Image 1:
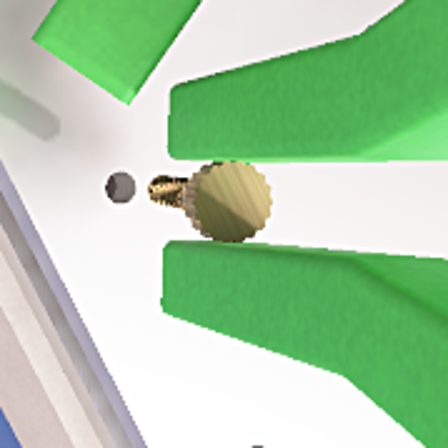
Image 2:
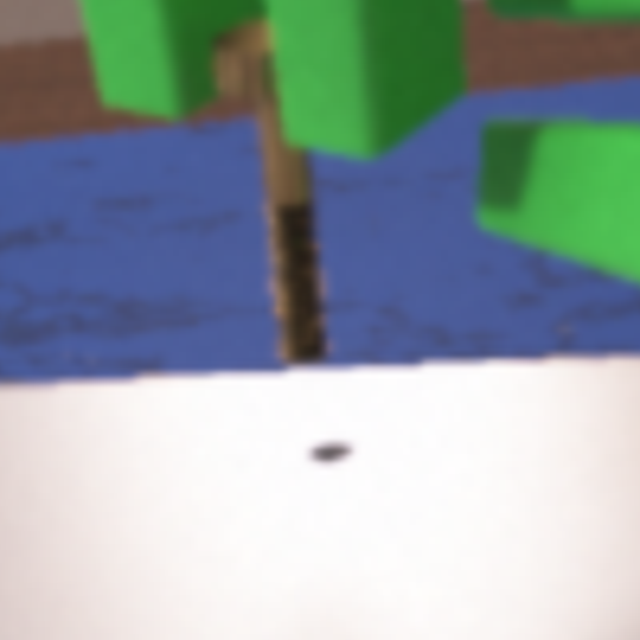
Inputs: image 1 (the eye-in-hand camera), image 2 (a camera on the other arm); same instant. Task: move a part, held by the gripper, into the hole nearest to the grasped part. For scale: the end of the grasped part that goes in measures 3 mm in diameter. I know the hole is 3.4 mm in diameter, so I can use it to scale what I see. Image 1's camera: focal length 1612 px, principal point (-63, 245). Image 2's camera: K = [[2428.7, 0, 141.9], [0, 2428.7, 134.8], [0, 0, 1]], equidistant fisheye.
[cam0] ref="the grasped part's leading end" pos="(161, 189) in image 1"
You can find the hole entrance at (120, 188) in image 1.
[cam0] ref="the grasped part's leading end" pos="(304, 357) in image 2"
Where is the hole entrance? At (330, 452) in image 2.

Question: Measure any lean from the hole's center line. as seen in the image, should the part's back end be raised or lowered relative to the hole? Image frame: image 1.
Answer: it should be raised.
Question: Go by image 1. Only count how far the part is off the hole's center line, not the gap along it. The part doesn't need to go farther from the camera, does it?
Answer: No, it doesn't.
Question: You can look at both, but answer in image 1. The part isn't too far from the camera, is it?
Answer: Yes, it is.
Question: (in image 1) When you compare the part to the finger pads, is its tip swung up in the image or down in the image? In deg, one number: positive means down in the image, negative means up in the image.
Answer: -3
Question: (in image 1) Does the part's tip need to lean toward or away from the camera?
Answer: It needs to lean toward the camera.
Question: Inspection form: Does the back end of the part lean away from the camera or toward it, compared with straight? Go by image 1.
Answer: The back end leans 5° toward the camera.
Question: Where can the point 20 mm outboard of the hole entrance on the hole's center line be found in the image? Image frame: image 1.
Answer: (202, 192)
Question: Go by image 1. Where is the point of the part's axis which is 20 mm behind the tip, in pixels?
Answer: (232, 202)
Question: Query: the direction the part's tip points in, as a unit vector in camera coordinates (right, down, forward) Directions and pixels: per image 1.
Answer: [-0.17, -0.09, 0.98]
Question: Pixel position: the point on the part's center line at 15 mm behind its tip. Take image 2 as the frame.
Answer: (282, 119)
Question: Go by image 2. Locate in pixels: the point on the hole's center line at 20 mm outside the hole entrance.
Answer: (293, 157)
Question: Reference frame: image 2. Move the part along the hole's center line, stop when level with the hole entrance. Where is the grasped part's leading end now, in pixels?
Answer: (317, 462)
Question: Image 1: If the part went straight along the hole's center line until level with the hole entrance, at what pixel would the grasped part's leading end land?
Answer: (133, 188)
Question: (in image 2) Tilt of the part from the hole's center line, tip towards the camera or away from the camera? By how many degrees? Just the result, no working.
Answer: Towards, 5°
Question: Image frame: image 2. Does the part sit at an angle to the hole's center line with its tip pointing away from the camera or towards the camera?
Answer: Towards
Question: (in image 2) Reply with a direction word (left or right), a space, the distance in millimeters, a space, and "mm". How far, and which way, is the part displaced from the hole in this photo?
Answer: left 0.8 mm
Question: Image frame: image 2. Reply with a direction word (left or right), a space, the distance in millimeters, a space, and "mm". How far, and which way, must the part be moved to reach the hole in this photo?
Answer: right 0.8 mm
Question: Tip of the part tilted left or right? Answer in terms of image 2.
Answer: Left
